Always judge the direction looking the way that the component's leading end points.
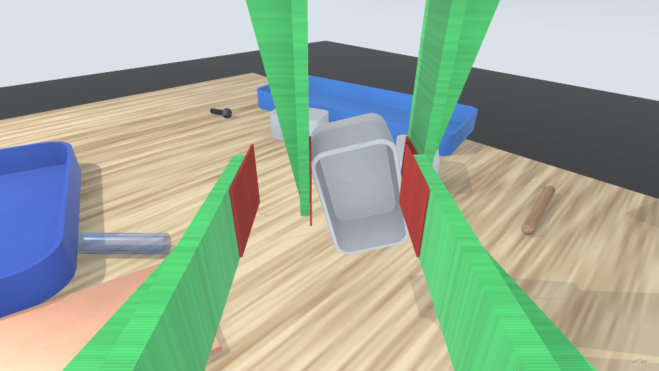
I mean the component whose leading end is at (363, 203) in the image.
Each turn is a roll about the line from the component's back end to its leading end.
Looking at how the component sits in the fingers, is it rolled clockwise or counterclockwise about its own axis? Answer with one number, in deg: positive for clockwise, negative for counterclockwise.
14
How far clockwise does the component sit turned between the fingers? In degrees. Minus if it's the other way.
14
